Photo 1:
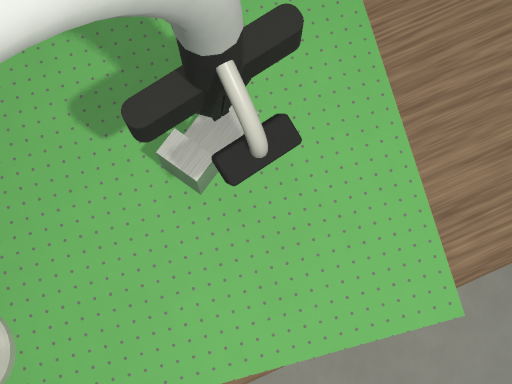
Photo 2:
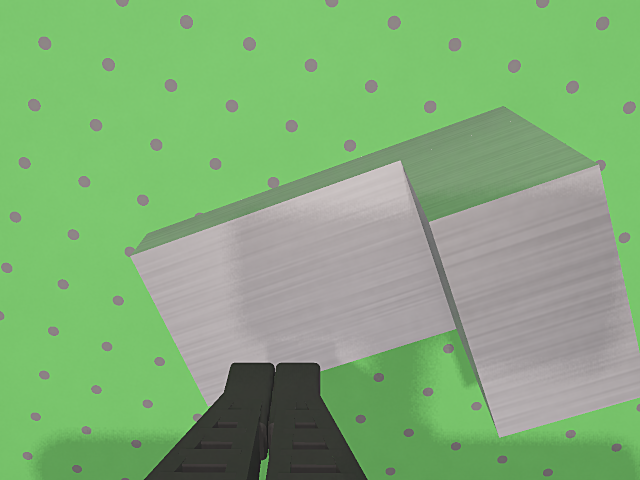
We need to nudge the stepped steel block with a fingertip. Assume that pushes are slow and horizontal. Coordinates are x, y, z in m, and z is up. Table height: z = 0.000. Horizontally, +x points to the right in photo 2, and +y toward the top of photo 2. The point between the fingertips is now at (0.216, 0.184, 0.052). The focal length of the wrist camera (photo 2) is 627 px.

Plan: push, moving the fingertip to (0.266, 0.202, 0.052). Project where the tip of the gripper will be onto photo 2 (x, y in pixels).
(553, 294)

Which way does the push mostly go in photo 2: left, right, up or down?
right

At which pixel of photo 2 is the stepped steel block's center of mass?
(412, 263)

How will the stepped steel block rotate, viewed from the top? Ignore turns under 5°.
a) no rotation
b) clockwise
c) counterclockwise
a
